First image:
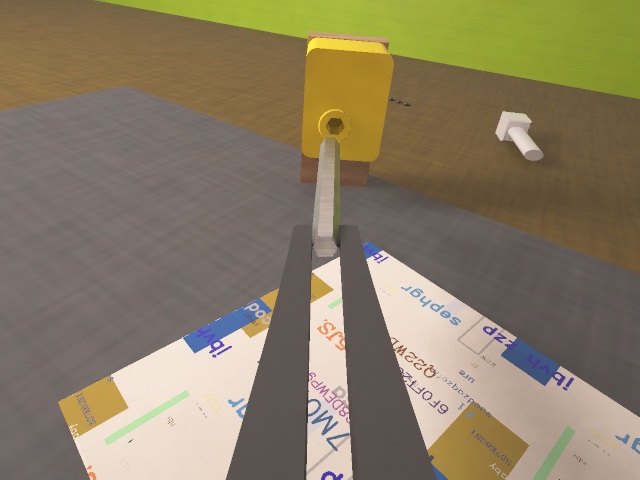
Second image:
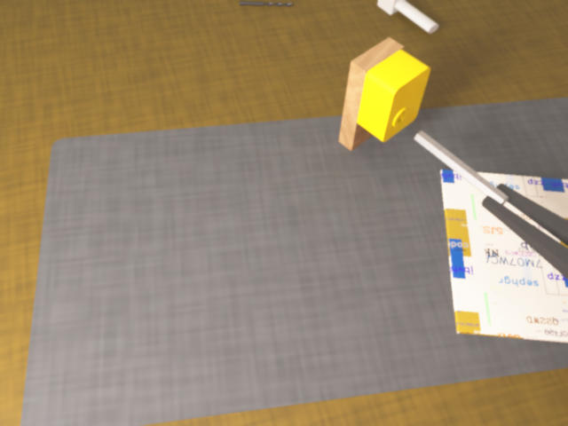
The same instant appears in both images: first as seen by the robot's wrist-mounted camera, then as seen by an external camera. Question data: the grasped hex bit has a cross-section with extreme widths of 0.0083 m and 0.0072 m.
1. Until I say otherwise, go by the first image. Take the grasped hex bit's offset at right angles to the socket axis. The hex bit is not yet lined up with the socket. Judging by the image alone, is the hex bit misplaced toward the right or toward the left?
Toward the left

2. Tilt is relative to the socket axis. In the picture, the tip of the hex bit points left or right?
right

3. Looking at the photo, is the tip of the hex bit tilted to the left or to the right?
To the right.

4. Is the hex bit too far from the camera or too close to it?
Too far from the camera, by 1.8 mm.

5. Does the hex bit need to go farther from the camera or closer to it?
Closer to the camera, by 1.8 mm.

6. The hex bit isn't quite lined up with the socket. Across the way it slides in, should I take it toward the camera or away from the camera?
toward
